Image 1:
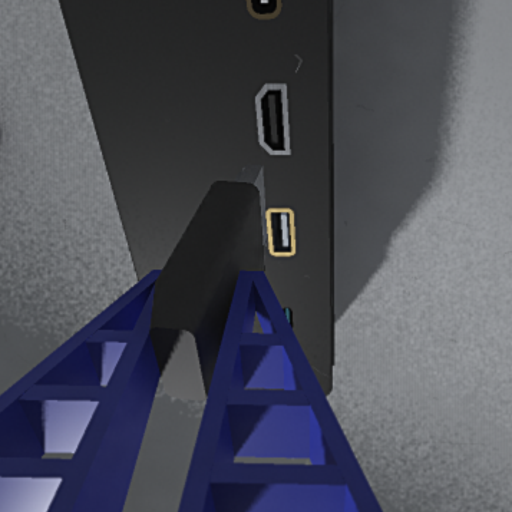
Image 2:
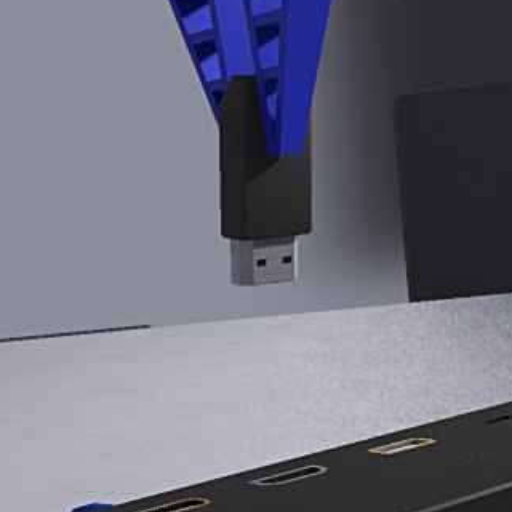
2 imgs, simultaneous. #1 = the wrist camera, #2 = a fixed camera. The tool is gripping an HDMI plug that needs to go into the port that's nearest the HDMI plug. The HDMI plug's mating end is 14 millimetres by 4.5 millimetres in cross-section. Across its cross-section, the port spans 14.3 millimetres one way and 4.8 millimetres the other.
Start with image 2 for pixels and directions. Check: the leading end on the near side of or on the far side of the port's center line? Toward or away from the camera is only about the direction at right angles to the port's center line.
near side
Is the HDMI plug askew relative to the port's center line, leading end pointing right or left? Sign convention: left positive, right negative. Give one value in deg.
5.0
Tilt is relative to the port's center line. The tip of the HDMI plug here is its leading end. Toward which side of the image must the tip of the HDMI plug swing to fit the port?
Right
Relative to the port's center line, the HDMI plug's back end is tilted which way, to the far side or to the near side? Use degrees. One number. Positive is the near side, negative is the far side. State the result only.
4.9
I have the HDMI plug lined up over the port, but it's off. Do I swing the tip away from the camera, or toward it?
Toward the camera.
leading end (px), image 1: (252, 200)
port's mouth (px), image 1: (272, 120)
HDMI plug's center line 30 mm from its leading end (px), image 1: (201, 315)
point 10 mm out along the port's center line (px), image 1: (268, 139)
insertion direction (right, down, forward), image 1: [0.02, -0.64, 0.77]
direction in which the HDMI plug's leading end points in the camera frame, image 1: [0.14, -0.65, 0.75]
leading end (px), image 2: (267, 282)
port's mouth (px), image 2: (292, 475)
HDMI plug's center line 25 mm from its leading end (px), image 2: (265, 151)
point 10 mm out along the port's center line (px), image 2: (287, 426)
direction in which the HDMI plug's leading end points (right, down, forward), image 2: [0.02, 0.98, 0.21]
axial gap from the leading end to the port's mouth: 38.7 mm
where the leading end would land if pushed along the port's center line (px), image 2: (287, 477)
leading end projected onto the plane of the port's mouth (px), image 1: (271, 115)
